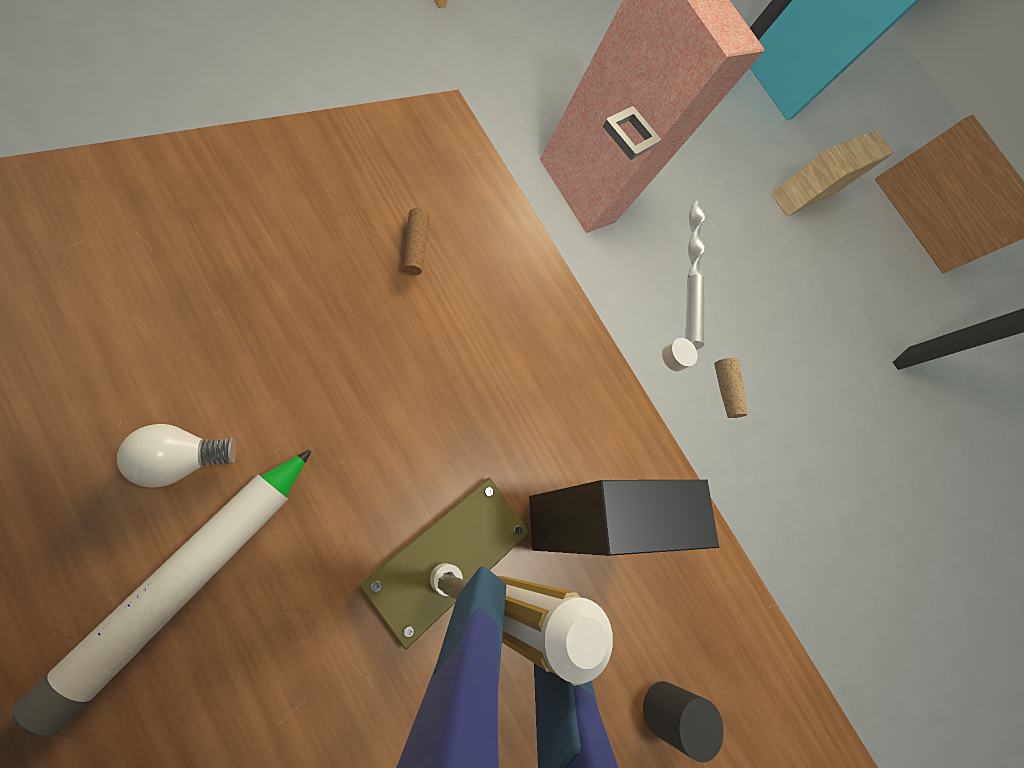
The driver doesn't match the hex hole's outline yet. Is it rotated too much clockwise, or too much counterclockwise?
It's rotated too much counterclockwise.
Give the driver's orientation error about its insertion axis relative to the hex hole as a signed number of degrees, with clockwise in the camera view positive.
-15.6°
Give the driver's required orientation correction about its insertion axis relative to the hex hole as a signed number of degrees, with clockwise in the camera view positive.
15.6°
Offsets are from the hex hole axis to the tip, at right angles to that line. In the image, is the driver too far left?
Yes
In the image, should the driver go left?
No
